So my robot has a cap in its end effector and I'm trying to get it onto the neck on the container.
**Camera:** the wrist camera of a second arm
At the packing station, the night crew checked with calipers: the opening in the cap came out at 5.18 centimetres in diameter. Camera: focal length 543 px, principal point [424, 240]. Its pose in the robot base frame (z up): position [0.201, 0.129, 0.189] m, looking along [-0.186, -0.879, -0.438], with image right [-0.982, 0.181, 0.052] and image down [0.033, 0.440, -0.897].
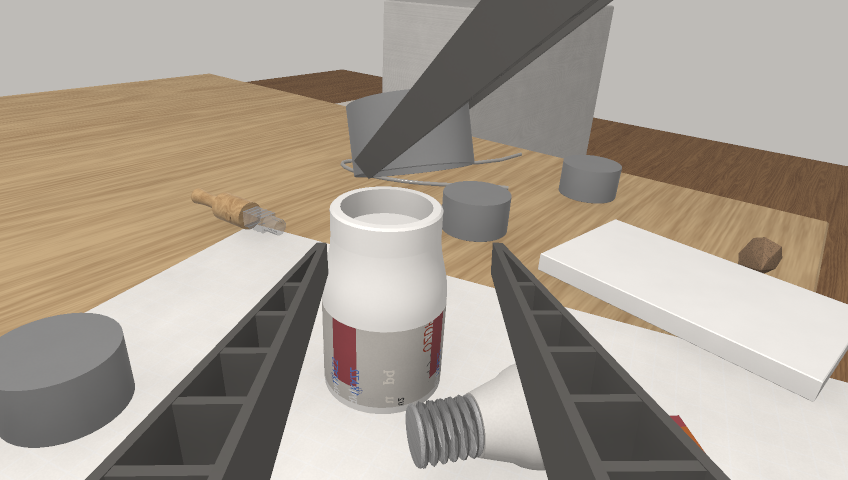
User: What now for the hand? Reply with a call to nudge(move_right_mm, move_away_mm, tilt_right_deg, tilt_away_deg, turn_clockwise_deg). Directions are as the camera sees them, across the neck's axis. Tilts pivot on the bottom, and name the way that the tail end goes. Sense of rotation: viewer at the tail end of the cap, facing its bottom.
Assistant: nudge(-11.8, -13.1, 9, -22, 0)
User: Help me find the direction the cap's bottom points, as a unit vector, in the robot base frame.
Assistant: [-0.09, 0.39, -0.91]
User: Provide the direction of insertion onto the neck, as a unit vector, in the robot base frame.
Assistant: [0.00, 0.00, -1.00]
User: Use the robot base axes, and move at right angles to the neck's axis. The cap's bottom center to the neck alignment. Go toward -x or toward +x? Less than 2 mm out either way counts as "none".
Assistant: +x
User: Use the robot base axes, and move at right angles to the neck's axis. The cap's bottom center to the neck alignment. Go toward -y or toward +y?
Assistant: +y
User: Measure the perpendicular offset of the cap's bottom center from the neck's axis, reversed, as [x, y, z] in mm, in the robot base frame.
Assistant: [13.7, 11.1, 0.0]
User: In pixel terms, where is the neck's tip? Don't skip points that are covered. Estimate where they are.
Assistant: [387, 205]
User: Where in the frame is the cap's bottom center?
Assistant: [414, 170]
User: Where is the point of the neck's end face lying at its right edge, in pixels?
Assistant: [441, 207]
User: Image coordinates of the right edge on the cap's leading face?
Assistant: [474, 164]
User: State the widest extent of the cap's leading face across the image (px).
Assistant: 121
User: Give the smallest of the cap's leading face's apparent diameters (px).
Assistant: 7
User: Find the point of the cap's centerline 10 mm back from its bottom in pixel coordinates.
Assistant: [412, 148]
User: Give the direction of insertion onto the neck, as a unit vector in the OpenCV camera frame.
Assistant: [-0.05, 0.90, 0.44]
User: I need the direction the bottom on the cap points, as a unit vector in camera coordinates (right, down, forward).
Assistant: [0.11, 0.99, 0.07]
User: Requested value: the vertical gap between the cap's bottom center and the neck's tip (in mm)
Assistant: 12.6
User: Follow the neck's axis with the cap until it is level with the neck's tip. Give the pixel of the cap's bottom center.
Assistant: [413, 196]
